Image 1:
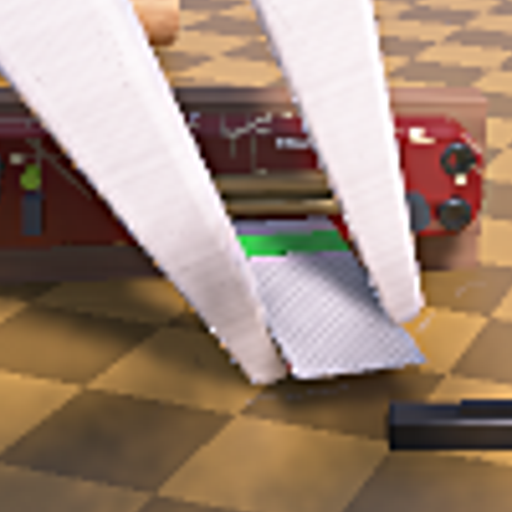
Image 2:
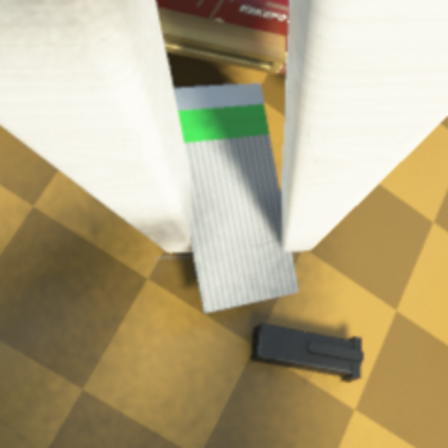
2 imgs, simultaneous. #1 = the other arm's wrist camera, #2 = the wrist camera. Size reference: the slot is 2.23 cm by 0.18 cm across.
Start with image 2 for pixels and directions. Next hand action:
Swing the held strip's back end 9.9 degrees to the left and 18.8 degrees toward the viewer, pivoting on its tip. Roll it 5.9 degrees anticlockwise, as seen from its back end. Shift the held strip 0.9 mm to the right and 2.4 mm toward the viewer. Then guide it straight in.
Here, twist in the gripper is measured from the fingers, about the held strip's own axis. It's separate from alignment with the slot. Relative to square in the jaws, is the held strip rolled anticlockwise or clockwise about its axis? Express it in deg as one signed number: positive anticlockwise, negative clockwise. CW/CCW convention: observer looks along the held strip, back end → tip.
-31.8
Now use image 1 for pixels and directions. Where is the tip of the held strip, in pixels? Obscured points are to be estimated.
(270, 222)
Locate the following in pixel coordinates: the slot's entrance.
(268, 197)
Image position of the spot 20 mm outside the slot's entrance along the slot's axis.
(277, 238)
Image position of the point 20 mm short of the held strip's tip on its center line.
(313, 289)
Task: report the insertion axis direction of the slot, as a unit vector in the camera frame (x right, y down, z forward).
[-0.25, -0.21, 0.95]
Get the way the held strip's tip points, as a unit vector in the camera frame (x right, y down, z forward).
[-0.48, -0.42, 0.76]
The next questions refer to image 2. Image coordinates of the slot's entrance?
(217, 53)
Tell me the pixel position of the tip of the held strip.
(212, 86)
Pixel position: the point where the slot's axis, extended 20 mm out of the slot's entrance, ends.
(218, 152)
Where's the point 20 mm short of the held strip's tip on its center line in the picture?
(232, 192)
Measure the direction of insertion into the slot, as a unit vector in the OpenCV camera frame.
[-0.03, -0.96, 0.28]
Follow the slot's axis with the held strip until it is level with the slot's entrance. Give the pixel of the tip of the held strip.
(212, 60)
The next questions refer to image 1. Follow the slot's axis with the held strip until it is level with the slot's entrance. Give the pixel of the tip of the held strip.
(267, 211)
